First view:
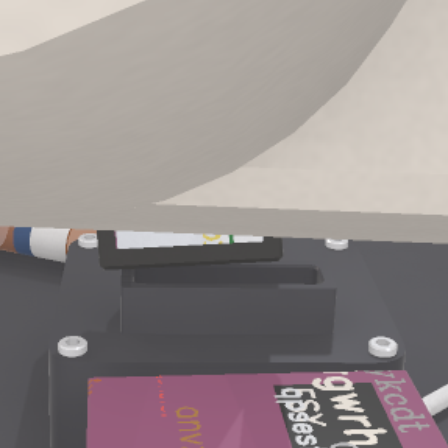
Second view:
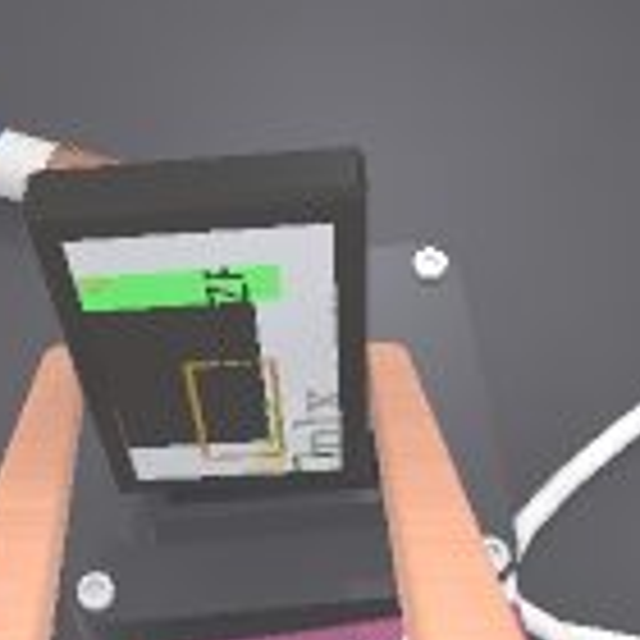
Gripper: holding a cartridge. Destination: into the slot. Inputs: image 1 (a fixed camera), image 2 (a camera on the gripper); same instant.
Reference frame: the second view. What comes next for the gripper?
Swing the cartridge's rear end 6° to the right and 7° nearer to the camera, pivoting on its lower end. Roll it 5° anticlockwise, as seen from its rear end. Move the cartridge 0.0078 m to the right and 0.0025 m further from the camera. Then guide it straight in.
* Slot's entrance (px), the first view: (227, 273)
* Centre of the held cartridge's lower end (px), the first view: (191, 262)
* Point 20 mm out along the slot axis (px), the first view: (229, 190)
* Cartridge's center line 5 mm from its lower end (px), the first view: (190, 240)
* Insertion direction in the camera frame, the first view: [-0.02, 0.96, 0.28]
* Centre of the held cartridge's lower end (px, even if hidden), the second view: (241, 468)
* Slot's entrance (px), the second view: (288, 466)
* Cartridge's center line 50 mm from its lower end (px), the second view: (205, 261)
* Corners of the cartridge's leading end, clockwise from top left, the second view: (125, 458), (358, 445), (361, 478), (123, 490)
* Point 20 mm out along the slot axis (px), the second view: (294, 411)
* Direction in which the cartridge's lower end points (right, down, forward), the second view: [0.10, 0.57, 0.82]
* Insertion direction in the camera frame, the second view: [0.00, 0.45, 0.89]
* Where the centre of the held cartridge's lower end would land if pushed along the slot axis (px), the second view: (240, 476)
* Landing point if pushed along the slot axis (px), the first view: (191, 275)
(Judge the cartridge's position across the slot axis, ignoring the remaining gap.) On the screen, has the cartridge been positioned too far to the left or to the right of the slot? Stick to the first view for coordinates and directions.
It has been positioned too far to the left.
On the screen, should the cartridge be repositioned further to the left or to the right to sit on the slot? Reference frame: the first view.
It should be repositioned further to the right.
